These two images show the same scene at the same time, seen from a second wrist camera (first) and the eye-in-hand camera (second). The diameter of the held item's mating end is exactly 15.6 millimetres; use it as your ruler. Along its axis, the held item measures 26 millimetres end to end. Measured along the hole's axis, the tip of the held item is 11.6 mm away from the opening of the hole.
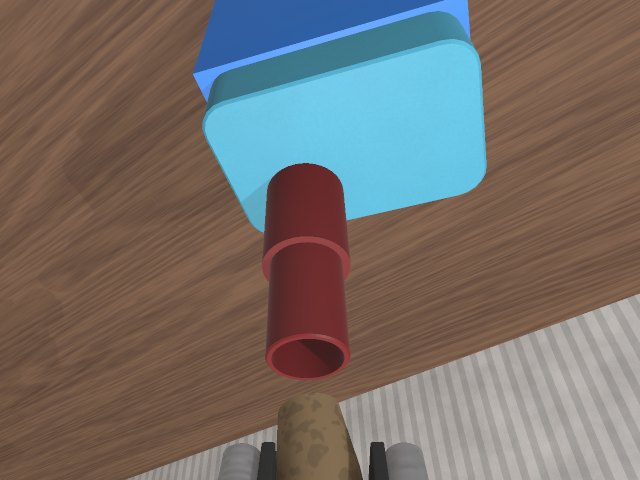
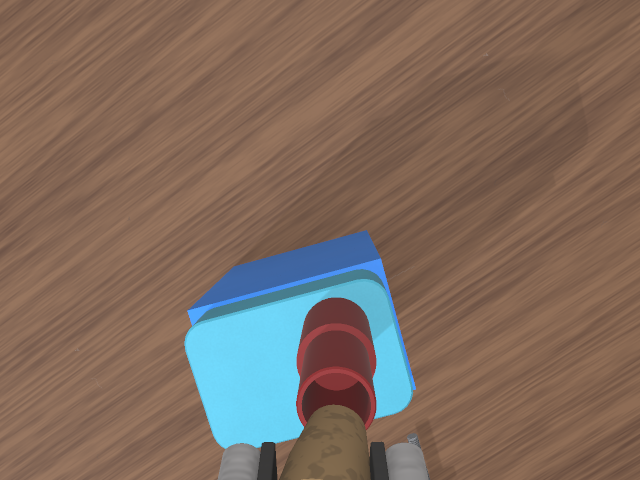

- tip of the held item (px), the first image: (308, 410)
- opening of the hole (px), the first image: (307, 359)
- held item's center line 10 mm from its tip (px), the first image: (315, 458)
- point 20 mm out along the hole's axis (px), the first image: (309, 452)
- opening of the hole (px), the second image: (336, 405)
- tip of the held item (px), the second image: (336, 432)
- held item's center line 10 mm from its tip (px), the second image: (330, 462)
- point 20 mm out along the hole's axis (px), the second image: (336, 454)
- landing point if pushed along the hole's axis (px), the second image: (336, 405)
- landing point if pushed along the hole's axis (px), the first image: (307, 359)
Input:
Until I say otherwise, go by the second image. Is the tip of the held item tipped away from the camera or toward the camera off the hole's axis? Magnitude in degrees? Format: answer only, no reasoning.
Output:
4° toward
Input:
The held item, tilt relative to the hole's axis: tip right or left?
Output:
right
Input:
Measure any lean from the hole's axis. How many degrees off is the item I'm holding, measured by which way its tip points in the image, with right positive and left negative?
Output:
7°
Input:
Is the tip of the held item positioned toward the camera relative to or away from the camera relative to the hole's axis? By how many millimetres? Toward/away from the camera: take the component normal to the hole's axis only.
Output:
0 mm
